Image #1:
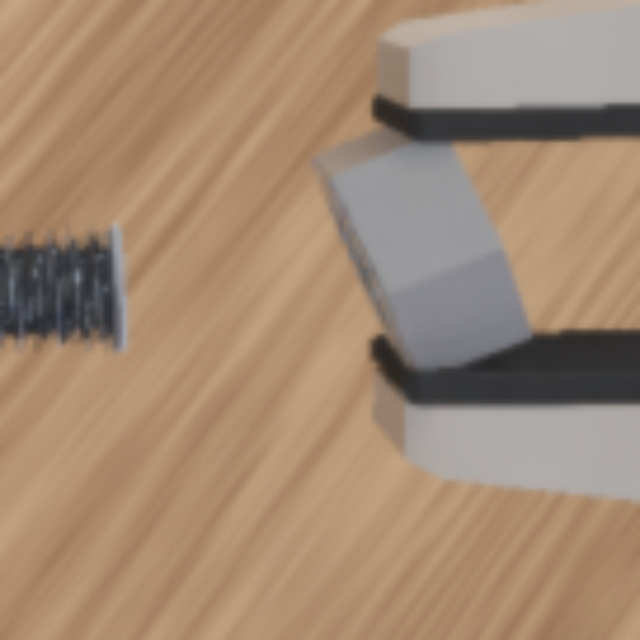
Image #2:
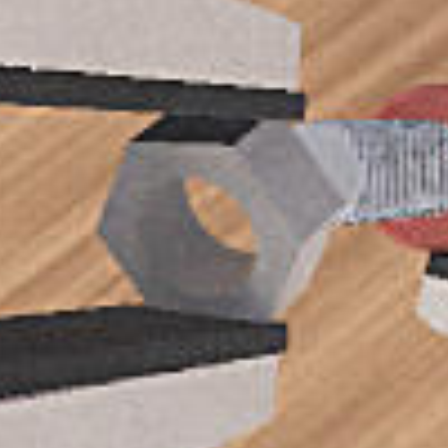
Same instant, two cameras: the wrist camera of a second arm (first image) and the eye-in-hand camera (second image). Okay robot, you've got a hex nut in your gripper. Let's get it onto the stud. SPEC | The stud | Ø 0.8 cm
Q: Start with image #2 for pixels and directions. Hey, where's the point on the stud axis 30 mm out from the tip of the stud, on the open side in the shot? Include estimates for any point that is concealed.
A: [89, 183]
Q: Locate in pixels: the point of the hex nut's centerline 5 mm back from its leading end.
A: [209, 225]
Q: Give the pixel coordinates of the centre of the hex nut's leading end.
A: [243, 194]
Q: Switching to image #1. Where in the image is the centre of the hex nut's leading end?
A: [360, 267]
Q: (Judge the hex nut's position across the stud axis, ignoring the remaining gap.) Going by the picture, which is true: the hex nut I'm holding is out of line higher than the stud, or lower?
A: higher
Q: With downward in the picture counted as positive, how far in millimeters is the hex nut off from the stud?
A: -0.7 mm
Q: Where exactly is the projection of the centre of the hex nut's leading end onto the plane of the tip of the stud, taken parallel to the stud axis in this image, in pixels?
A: [123, 275]
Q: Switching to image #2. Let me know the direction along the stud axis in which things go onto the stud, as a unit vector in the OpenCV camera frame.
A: [0.48, 0.00, 0.88]
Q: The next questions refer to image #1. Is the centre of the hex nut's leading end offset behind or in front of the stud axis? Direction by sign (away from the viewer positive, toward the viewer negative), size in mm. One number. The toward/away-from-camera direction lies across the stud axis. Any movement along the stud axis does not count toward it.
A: -1.6
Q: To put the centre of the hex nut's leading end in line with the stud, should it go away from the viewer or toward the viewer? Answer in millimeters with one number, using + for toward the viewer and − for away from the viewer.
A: -1.6
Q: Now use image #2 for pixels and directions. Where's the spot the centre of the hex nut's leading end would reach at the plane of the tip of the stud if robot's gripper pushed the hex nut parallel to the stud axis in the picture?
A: [331, 189]
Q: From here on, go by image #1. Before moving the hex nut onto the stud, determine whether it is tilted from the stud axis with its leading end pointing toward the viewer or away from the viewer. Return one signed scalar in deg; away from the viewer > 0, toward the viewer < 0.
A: 6
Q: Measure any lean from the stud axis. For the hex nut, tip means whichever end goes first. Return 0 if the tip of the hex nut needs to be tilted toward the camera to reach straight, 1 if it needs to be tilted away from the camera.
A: 0
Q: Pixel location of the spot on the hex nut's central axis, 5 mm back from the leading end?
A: [444, 233]
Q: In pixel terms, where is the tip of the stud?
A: [122, 288]
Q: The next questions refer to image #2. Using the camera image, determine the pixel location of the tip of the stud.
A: [313, 173]
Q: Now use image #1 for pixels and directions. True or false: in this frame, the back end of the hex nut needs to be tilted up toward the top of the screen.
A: False
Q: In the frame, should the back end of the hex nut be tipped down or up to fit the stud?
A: down
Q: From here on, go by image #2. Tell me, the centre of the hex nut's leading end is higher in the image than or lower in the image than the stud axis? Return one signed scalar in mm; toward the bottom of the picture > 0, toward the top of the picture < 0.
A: 1.2
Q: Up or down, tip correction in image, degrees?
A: Down 22°
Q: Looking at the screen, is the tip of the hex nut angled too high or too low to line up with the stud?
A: Too high
